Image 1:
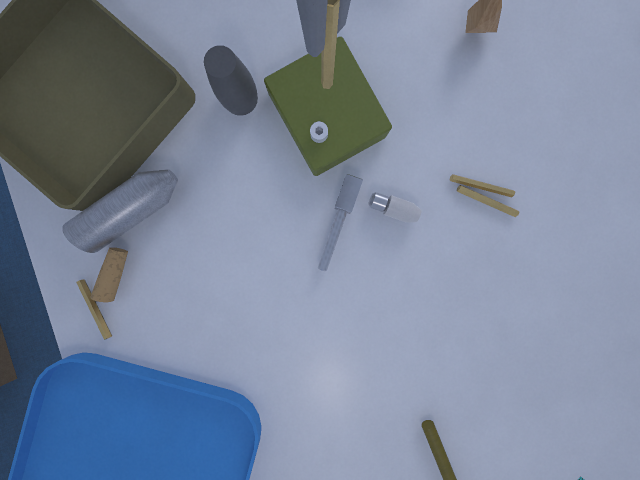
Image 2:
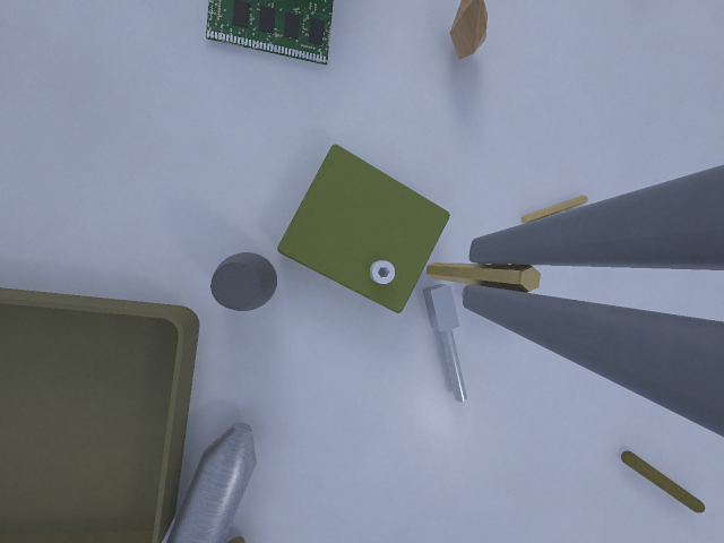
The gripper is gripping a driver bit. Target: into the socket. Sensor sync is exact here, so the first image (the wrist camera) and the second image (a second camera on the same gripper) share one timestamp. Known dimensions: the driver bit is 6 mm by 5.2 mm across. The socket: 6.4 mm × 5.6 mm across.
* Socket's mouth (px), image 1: (319, 130)
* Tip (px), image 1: (327, 84)
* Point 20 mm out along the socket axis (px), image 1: (318, 118)
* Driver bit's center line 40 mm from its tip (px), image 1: (329, 24)
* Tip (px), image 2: (432, 270)
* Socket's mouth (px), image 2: (383, 272)
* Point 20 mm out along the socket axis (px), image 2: (394, 274)
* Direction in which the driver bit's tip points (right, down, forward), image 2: [-0.19, -0.04, 0.98]
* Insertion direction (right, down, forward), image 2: [-0.19, -0.04, 0.98]
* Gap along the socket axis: 59.0 mm
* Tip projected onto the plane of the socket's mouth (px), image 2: (389, 266)
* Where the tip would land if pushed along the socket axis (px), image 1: (324, 129)

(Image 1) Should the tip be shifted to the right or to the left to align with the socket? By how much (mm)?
Left, 4.2 mm

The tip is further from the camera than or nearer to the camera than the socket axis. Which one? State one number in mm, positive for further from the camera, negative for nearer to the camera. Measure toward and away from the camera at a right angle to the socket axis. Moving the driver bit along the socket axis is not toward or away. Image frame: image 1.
+1.0

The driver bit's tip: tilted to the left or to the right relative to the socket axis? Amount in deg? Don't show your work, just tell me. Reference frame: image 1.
0°

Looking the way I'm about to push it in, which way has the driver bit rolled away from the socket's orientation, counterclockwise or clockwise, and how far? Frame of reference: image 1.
Counterclockwise, 20°.

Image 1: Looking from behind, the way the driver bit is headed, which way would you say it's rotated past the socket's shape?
Counterclockwise.
